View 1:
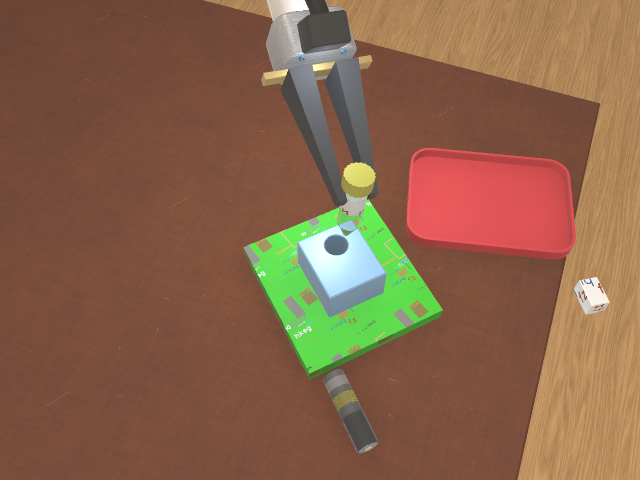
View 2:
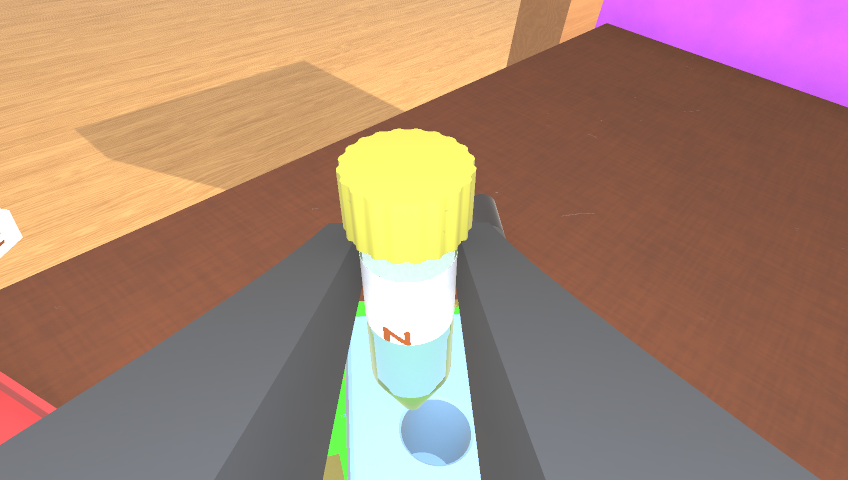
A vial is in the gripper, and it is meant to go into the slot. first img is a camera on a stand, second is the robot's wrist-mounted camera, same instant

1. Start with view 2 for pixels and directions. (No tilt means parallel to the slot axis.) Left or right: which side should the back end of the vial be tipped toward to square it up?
Right

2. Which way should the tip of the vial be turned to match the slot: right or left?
Left

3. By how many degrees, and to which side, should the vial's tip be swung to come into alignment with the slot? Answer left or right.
6.2 degrees, left

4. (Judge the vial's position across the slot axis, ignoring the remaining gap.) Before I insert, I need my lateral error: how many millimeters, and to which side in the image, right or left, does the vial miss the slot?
8.0 mm, left

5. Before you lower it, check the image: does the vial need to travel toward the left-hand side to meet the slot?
No
